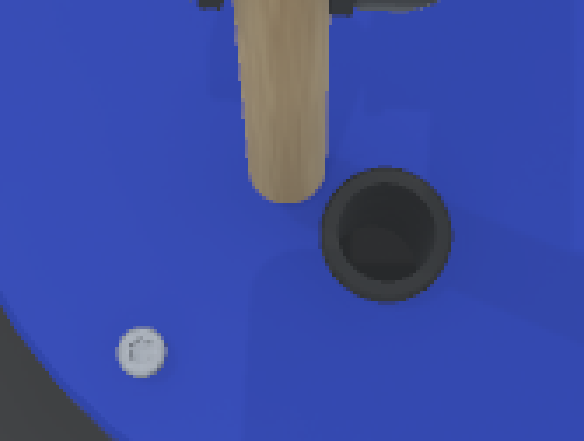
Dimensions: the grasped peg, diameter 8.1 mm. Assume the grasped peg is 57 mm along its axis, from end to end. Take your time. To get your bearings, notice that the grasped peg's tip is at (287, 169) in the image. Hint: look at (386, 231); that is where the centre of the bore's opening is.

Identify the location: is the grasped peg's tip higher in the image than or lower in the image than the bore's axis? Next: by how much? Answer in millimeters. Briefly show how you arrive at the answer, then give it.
Tip at (287, 169), bore at (386, 231)
Gap along the axis ≈ 0.6 mm
Pushed straight in, it lands at (287, 170)
Its miss has a component of 59.0 px toward the top of the picture
Scale that way ≈ 9.49 px/mm
Offset = 59.0 / 9.49 = 6.2 mm
=> higher, 6.2 mm
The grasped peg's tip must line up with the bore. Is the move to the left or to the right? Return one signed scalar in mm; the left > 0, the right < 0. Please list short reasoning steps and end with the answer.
Tip at (287, 169), bore at (386, 231)
Gap along the axis ≈ 0.6 mm
Pushed straight in, it lands at (287, 170)
Its miss has a component of 99.9 px to the left
Scale that way ≈ 9.51 px/mm
Offset = 99.9 / 9.51 = 10.5 mm
=> -10.5
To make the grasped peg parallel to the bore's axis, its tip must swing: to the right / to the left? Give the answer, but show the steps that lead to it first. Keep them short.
Tip at (287, 169)
30 mm back along its center line: (283, 48)
If it were straight, that would be at (294, 84)
The difference has a component of 12.3 px to the left
At about 11.33 px/mm, that's 12.3 / 11.33 = 1.1 mm
Its top leans asin(1.1 / 30) = 2° that way, so its tip points to the right
=> left
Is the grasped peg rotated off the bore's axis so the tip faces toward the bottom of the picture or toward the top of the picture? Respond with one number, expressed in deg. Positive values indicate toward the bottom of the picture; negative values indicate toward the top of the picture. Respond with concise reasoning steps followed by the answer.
Tip at (287, 169)
30 mm back along its center line: (283, 48)
If it were straight, that would be at (294, 84)
The difference has a component of 36.4 px toward the top of the picture
At about 10.87 px/mm, that's 36.4 / 10.87 = 3.3 mm
Its top leans asin(3.3 / 30) = 6° that way, so its tip points toward the bottom of the picture
=> +6
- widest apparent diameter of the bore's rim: 99 px
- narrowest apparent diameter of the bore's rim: 97 px
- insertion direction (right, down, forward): [-0.06, 0.42, 0.90]
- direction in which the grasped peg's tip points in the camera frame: [-0.03, 0.52, 0.85]
